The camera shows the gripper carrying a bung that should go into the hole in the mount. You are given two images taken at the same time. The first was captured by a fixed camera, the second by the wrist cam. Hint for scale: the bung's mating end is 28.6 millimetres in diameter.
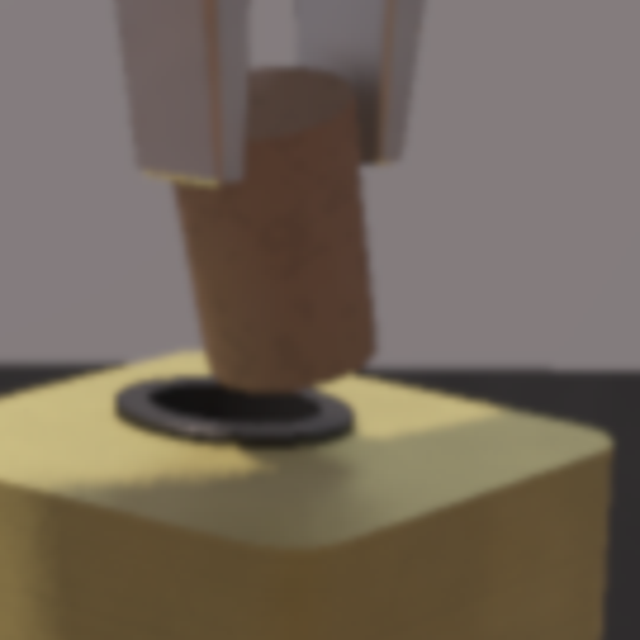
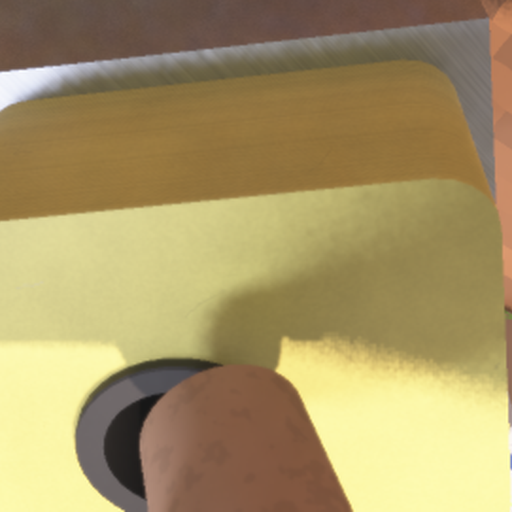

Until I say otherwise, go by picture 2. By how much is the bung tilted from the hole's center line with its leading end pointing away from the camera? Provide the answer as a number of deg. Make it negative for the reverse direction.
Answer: 2

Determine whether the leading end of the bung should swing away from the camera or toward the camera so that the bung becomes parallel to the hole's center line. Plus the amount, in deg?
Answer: toward, 2°

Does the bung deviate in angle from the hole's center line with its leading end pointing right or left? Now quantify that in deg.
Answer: left, 16°

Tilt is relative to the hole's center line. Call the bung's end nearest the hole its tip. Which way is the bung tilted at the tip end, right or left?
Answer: Left

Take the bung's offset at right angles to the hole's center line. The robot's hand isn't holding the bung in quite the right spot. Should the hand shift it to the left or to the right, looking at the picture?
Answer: It should shift it to the left.

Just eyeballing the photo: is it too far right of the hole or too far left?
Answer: It's too far right.

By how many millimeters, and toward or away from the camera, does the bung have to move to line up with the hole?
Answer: 19.7 mm away from the camera.

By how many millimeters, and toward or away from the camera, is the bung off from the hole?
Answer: 19.7 mm toward the camera.
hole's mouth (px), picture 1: [234, 403]
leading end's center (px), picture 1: [291, 353]
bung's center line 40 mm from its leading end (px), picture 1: [258, 118]
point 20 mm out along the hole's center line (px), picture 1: [240, 282]
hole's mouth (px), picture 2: [182, 452]
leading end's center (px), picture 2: [223, 431]
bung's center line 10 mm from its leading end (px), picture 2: [238, 480]
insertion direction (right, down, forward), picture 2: [0.02, -0.42, 0.91]
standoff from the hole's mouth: 13.2 mm
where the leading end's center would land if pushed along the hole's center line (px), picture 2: [228, 373]
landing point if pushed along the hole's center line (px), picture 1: [287, 435]

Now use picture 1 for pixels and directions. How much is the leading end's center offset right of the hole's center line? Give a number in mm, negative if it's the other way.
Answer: 8.7

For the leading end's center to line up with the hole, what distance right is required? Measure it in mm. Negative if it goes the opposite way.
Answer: -8.7
